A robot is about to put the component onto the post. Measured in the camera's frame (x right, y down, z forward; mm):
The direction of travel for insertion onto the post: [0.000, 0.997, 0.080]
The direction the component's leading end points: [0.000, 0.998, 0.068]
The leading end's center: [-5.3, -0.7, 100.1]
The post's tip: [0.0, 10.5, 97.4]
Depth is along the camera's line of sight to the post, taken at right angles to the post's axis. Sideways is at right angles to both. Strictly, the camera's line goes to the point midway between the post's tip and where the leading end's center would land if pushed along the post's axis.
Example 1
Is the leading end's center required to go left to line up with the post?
no
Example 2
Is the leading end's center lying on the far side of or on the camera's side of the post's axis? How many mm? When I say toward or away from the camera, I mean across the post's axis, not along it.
far side, 3.8 mm
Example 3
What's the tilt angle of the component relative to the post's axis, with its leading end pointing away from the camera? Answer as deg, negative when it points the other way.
-1
